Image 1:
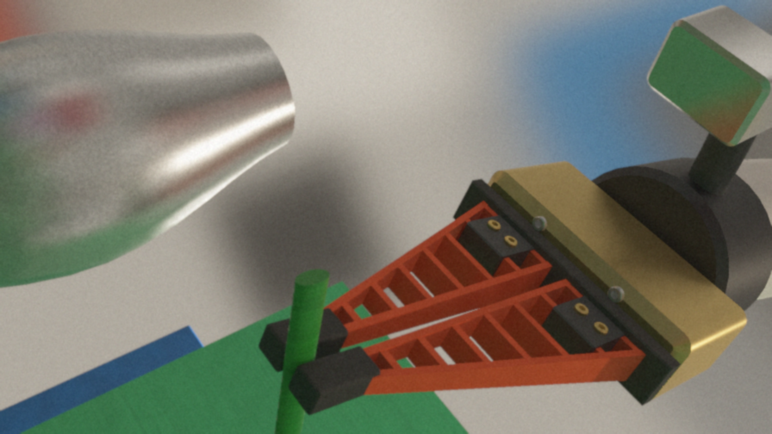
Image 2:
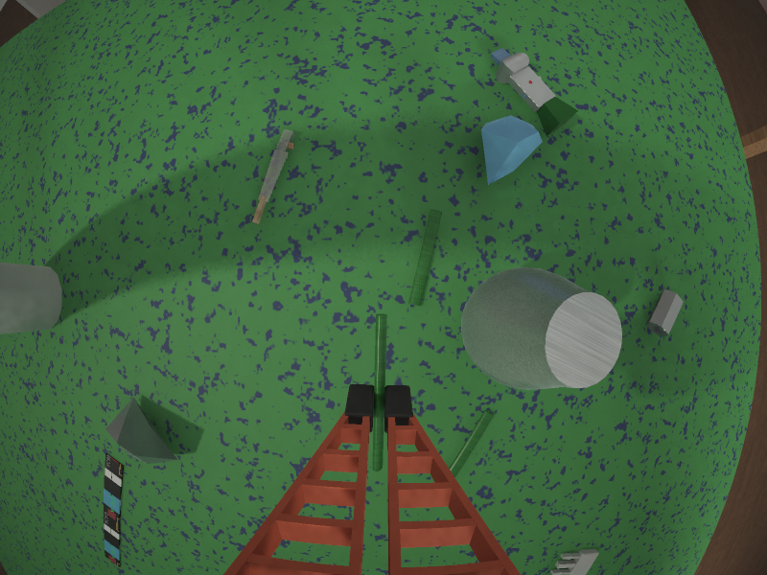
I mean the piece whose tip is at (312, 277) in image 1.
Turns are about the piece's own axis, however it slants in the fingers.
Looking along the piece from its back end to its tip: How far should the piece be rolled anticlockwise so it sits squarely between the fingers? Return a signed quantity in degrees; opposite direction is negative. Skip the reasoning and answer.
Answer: -10
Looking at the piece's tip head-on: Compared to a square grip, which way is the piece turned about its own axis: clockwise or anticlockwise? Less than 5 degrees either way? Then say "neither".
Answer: clockwise
